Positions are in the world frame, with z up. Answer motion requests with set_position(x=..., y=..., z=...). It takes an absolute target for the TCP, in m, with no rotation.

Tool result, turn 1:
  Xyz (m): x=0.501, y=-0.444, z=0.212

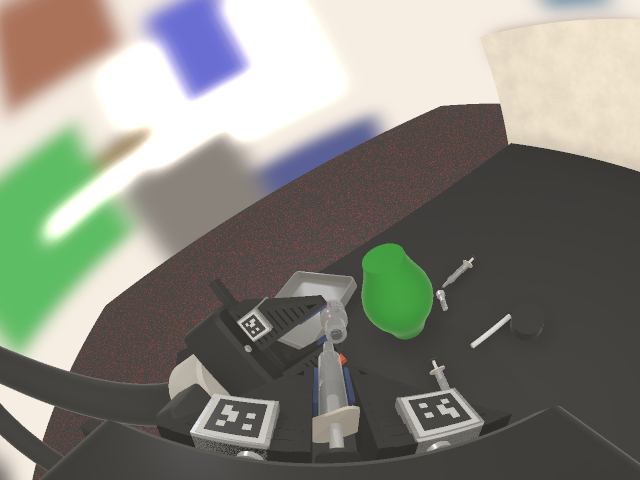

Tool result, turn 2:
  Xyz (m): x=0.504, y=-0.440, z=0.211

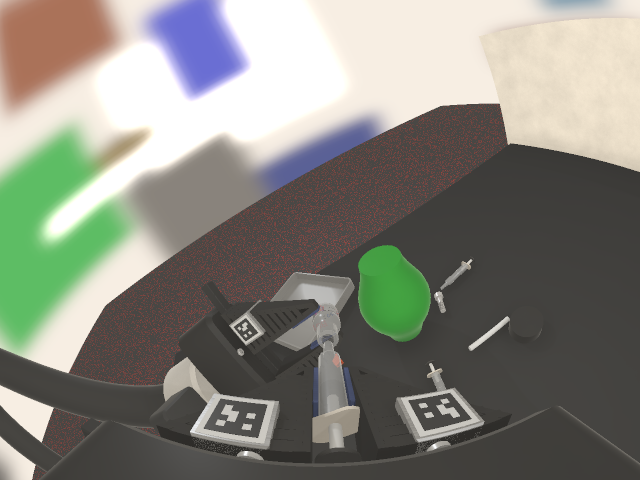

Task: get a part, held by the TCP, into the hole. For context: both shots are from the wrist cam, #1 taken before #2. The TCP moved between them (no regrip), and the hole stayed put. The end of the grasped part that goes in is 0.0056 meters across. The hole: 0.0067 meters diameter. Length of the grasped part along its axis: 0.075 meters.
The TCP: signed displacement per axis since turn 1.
x=0.003, y=0.004, z=-0.001

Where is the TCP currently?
x=0.504, y=-0.440, z=0.211

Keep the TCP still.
set_position(x=0.504, y=-0.440, z=0.211)
